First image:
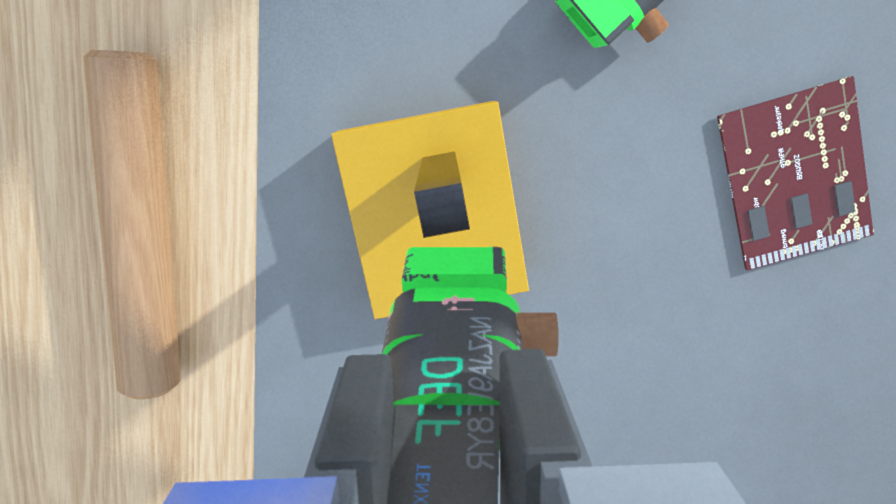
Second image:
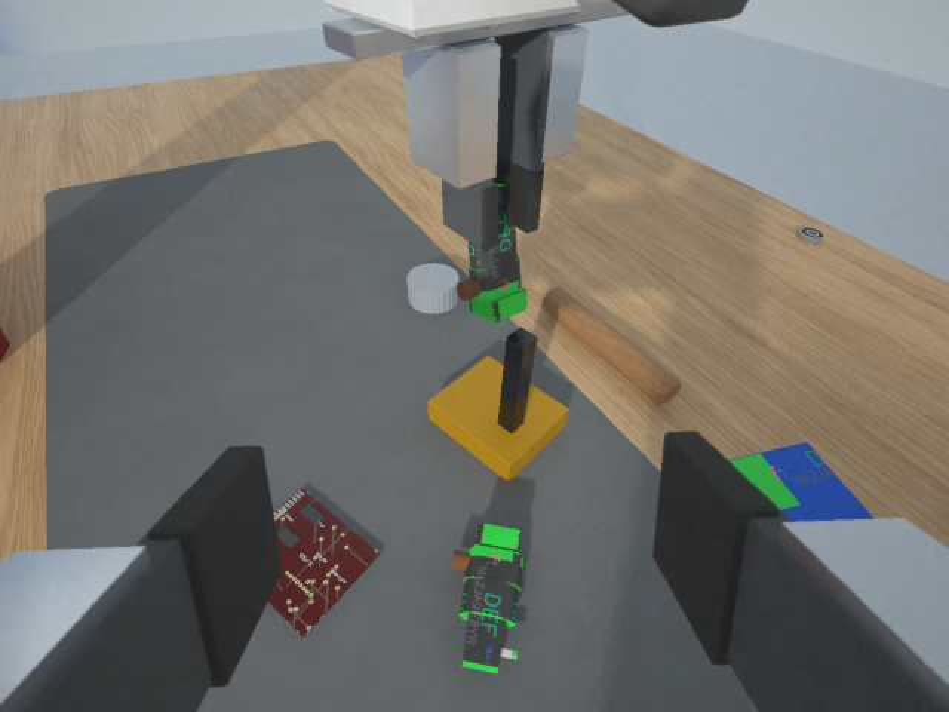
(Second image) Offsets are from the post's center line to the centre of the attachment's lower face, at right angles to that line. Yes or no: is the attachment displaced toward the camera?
No
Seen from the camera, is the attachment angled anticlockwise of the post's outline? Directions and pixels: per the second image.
No
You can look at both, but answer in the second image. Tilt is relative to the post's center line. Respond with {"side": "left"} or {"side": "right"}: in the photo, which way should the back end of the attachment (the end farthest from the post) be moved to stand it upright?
{"side": "right"}
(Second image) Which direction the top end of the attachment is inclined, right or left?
It is inclined to the left.
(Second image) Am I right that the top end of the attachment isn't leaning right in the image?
Yes
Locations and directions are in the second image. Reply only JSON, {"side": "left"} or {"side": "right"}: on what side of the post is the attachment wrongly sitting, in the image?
{"side": "left"}
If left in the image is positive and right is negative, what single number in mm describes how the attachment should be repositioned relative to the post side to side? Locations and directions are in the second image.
-11 mm
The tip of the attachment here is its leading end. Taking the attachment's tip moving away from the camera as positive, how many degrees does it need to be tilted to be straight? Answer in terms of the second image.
15°
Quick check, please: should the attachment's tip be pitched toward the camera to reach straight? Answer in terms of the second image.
No
